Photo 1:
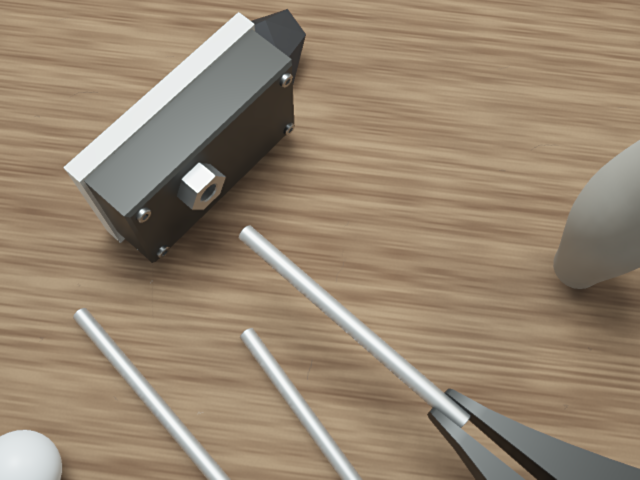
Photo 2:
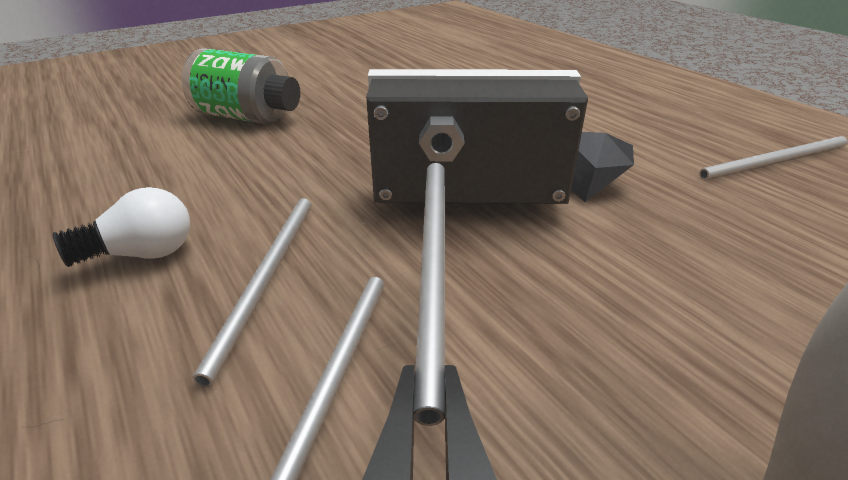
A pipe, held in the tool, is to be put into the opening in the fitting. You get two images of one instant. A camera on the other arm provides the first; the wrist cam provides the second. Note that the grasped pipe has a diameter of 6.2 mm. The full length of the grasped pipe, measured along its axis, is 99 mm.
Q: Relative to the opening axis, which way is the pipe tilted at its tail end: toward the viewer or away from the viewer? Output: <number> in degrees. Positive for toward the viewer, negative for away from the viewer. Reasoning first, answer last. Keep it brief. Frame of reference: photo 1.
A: If it were straight, the pipe would be seen about 72° from end-on
It's seen about 71° from end-on
Its tail end leans 72 - 71 = 1° toward the viewer, so its leading end points away from the viewer
Answer: 1

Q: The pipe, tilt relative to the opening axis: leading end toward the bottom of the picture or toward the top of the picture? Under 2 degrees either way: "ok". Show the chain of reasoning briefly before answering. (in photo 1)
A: Leading end at [244, 232]
50 mm back along its center line: [351, 324]
If it were straight, that would be at [352, 323]
The difference has a component of 1.7 px toward the bottom of the picture
At about 2.97 px/mm, that's 1.7 / 2.97 = 0.6 mm
Its tail end leans asin(0.6 / 50) = 1° that way, so its leading end points toward the top of the picture
Answer: ok

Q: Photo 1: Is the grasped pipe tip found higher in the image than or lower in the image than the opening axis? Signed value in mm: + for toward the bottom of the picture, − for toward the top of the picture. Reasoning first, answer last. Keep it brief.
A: Leading end at [244, 232], opening at [209, 193]
Gap along the axis ≈ 19.6 mm
Pushed straight in, it lands at [205, 198]
Its miss has a component of 6.7 px toward the bottom of the picture
Scale that way ≈ 2.79 px/mm
Offset = 6.7 / 2.79 = 2.4 mm
Answer: 2.4
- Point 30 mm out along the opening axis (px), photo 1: [270, 244]
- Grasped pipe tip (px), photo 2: [435, 171]
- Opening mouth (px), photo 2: [441, 143]
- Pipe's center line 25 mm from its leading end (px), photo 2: [434, 209]
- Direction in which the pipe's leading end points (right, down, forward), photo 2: [0.02, -0.59, 0.81]
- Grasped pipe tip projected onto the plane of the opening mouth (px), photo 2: [435, 146]

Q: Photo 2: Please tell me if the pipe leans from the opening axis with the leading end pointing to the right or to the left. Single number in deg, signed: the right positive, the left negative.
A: 1

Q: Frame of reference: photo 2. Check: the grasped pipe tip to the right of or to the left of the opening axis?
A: Left

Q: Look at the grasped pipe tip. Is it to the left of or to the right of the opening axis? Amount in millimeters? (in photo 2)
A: Left, 2.2 mm
